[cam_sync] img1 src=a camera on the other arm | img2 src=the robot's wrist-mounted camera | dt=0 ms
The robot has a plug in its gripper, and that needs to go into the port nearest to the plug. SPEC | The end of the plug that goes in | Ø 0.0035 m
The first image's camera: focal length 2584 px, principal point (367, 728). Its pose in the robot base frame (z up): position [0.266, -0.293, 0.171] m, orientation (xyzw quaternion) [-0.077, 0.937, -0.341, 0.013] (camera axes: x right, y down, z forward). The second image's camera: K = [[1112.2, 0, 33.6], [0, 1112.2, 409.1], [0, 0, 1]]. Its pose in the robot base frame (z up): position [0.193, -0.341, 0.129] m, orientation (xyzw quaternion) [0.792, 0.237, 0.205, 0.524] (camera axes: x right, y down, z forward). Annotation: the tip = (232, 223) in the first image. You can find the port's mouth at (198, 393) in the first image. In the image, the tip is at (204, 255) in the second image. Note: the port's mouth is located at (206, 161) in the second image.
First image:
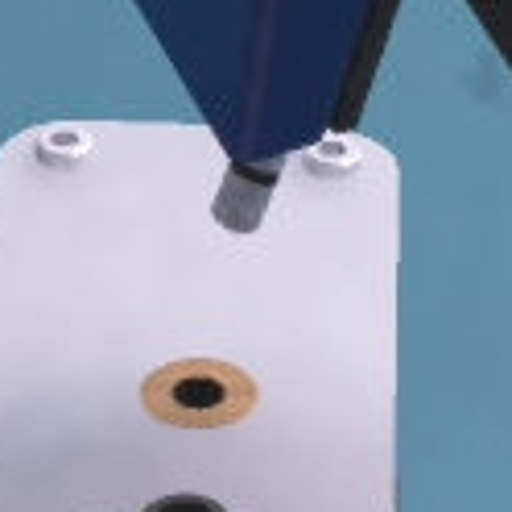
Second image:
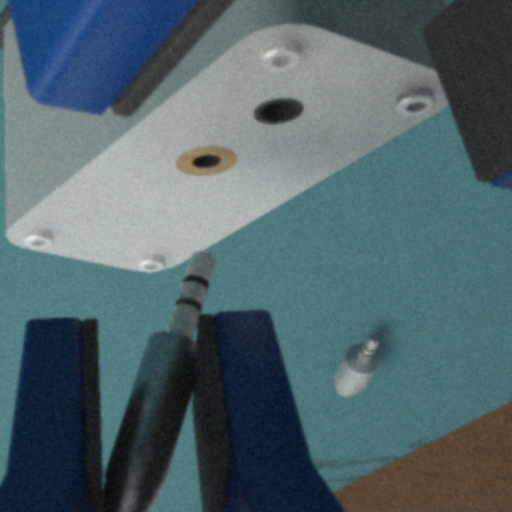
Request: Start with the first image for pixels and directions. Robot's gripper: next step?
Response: Swing the plug's rear end 20.1° left and 3.1° closer to the camera, pivoting on its tip. Shift the plug 2.5 mm left and 1.8 mm farther from the camera. Then push it straight in.
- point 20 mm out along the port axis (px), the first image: (194, 148)
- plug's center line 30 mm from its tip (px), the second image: (141, 457)
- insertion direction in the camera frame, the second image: [-0.02, -0.96, 0.26]
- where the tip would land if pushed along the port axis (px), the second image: (198, 151)
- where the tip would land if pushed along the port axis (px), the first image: (233, 408)
